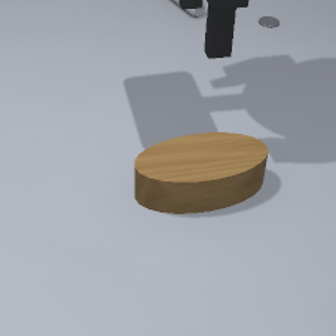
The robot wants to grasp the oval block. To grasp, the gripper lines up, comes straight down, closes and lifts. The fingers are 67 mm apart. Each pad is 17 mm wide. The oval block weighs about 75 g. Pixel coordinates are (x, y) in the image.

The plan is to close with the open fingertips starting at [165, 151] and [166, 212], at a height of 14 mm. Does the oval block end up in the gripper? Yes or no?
Yes
